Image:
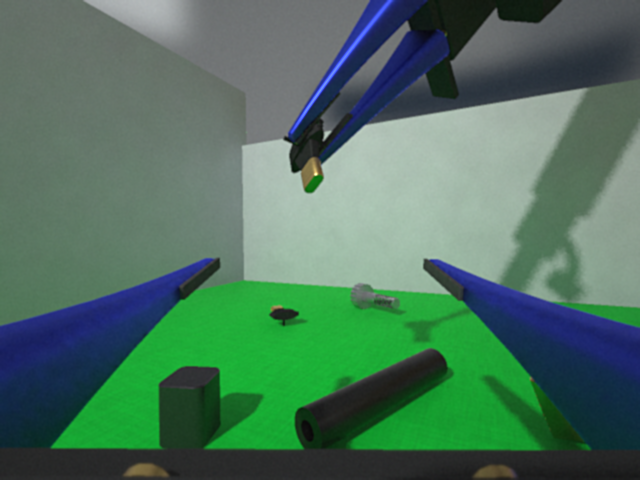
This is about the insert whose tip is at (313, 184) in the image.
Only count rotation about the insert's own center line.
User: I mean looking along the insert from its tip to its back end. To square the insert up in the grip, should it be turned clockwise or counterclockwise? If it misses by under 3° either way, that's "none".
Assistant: Clockwise

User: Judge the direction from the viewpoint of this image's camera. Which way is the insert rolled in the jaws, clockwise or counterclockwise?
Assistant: Counterclockwise
